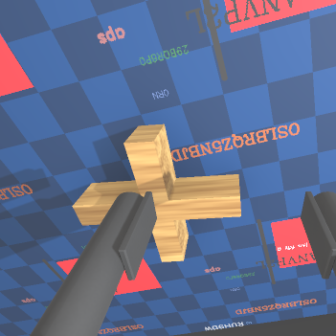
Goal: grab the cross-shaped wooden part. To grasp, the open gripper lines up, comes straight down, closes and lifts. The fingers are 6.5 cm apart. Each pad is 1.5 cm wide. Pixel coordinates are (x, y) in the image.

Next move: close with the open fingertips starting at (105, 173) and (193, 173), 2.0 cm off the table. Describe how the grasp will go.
It's held firmly, and lifts cleanly.
